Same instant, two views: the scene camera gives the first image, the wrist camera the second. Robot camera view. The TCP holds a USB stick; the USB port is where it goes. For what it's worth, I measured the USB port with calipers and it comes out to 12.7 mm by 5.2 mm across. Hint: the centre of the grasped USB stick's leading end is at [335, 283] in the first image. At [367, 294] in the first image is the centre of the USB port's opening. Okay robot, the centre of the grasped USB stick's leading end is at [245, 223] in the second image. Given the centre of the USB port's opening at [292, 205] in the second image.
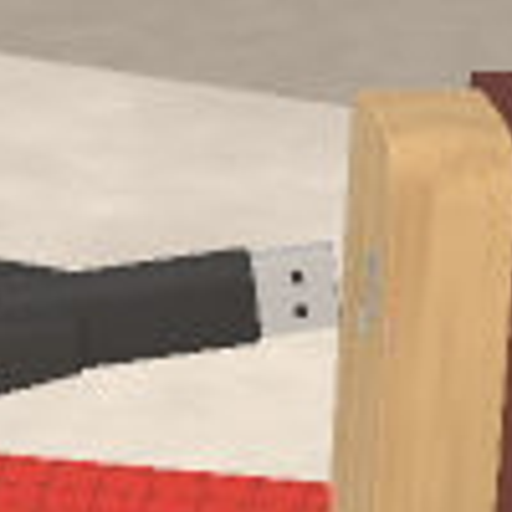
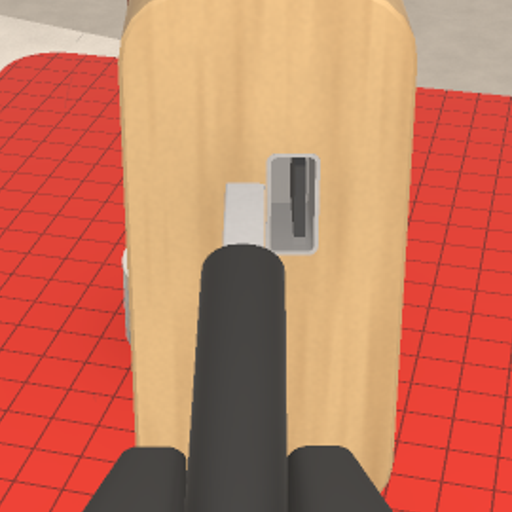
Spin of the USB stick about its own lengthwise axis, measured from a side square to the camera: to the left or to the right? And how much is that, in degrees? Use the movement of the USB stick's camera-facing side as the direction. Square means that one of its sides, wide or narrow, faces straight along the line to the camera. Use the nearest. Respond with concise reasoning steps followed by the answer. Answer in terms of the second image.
Across its tip, its midline runs from [226, 223] to [264, 223]
Square to the camera, that would run from [226, 222] to [264, 223]
So it's rolled about 1° to the left
=> 1° left
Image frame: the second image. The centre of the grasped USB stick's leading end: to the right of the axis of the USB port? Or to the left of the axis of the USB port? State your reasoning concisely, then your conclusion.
Tip at [245, 223], USB port at [292, 205]
Gap along the axis ≈ 3.6 mm
Pushed straight in, it lands at [245, 208]
Its miss has a component of 47.6 px to the left
Scale that way ≈ 8.41 px/mm
Offset = 47.6 / 8.41 = 5.7 mm
=> left
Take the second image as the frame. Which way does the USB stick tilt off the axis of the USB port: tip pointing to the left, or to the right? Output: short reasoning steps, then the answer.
Tip at [245, 223]
30 mm back along its center line: [239, 413]
If it were straight, that would be at [248, 377]
The difference has a component of 10.6 px to the left
At about 10.26 px/mm, that's 10.6 / 10.26 = 1.0 mm
Its back end leans asin(1.0 / 30) = 2° that way, so its tip points to the right
=> right
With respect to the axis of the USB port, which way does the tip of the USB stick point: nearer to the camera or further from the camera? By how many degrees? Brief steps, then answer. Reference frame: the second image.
If it were straight, the USB stick would be seen about 30° from end-on
It's seen about 39° from end-on
Its back end leans 39 - 30 = 9° further from the camera, so its tip points nearer to the camera
=> 9° nearer
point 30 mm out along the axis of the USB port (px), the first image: [160, 297]
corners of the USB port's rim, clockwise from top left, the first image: [366, 247], [372, 260], [367, 342], [361, 328]
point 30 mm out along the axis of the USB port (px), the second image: [304, 352]
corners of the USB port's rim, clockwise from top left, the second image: [271, 157], [315, 157], [313, 251], [270, 251]
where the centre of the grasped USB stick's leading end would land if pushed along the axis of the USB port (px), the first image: [359, 282]
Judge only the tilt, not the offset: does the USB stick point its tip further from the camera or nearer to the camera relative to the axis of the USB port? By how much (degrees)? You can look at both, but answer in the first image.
5° nearer
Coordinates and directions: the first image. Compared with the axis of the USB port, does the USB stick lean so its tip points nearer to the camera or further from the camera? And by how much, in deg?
5° nearer
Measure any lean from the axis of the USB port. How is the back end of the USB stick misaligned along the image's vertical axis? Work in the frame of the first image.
Tilted down
